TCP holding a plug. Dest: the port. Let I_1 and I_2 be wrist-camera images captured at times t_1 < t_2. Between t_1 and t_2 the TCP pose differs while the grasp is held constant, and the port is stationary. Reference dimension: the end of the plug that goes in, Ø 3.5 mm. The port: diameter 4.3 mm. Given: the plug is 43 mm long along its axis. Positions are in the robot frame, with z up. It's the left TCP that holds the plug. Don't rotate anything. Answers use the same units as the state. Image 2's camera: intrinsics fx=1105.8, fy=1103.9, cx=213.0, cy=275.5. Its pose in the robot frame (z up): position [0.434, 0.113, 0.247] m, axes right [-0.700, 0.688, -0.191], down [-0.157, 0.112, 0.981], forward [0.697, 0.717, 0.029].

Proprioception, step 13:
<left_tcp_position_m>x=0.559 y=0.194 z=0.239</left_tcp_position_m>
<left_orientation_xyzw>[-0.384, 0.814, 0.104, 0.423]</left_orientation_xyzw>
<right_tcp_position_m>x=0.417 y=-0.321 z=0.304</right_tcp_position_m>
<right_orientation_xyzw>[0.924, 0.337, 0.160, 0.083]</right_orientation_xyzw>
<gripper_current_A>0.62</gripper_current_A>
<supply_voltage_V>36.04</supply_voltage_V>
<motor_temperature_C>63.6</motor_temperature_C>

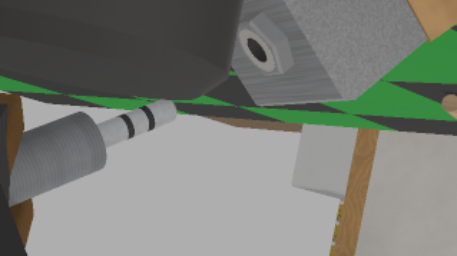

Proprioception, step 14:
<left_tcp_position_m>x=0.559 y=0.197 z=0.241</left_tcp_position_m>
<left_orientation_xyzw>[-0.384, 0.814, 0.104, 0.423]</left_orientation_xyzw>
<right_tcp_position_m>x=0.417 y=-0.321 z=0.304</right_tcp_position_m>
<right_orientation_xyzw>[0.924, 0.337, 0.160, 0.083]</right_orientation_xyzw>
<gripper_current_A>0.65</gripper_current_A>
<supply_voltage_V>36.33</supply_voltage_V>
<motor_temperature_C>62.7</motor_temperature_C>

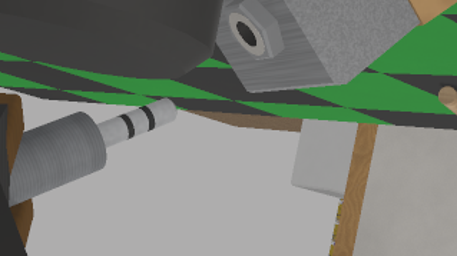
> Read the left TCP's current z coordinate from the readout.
0.241
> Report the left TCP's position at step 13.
x=0.559 y=0.194 z=0.239
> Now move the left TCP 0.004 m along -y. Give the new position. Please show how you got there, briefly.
Now at x=0.559 y=0.197 z=0.241
Move by x=0.000 y=-0.004 z=0.000
x: 0.559 + 0.000 = 0.559
y: 0.197 - 0.004 = 0.193
z: 0.241 + 0.000 = 0.241
Answer: x=0.559 y=0.193 z=0.241
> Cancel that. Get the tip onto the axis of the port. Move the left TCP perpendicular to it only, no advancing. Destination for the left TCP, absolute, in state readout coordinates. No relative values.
x=0.558 y=0.195 z=0.240
